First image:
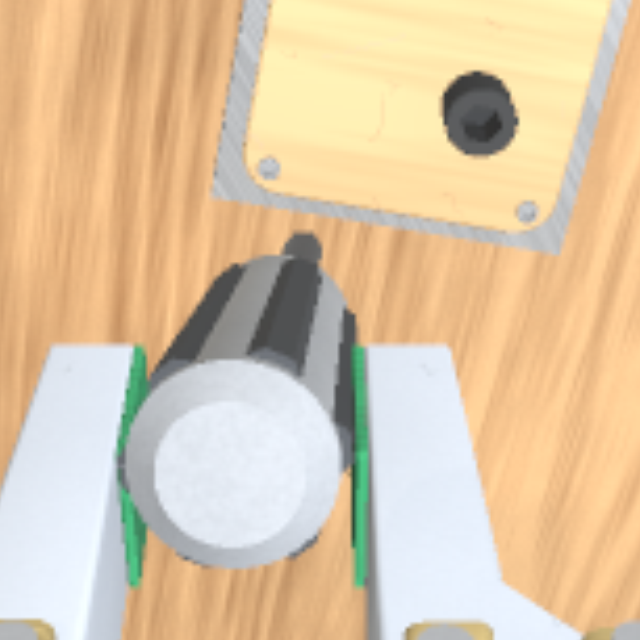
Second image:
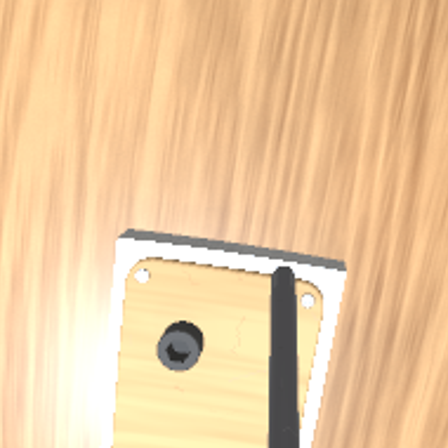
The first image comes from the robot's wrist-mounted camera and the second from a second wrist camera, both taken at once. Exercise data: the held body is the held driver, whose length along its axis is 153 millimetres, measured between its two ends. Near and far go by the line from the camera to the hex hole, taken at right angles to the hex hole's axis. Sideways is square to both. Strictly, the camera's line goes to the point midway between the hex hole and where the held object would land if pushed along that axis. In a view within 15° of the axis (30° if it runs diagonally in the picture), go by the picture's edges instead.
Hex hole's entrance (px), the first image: (481, 124)
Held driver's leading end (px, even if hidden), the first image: (303, 247)
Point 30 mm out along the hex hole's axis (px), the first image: (502, 193)
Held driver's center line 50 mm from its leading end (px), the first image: (290, 289)
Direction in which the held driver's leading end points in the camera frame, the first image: [0.03, -0.17, 0.98]
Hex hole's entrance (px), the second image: (178, 351)
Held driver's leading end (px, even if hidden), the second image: (283, 274)
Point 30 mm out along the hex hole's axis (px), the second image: (159, 388)
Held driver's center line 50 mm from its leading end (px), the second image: (283, 388)
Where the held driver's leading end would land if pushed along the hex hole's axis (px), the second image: (283, 272)
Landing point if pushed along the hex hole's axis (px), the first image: (303, 242)

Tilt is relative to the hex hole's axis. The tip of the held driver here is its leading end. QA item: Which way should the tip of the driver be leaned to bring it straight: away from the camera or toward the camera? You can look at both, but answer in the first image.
The tip should be leaned 20° toward the camera.

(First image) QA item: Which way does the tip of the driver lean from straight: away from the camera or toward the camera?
The tip leans 20° away from the camera.

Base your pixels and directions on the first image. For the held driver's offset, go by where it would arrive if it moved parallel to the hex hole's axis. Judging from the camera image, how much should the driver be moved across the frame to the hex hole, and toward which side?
35.4 mm toward the right

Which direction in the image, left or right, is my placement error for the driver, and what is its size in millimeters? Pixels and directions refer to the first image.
Left, 35.4 mm

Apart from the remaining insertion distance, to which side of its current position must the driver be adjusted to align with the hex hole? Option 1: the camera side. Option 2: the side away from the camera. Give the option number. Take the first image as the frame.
1

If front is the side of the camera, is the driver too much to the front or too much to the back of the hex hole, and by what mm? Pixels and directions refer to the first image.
Too much to the back, 18.8 mm.

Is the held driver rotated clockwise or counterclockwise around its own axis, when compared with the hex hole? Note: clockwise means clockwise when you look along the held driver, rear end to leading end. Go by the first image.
Counterclockwise

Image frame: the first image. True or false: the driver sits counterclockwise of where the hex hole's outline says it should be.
True.
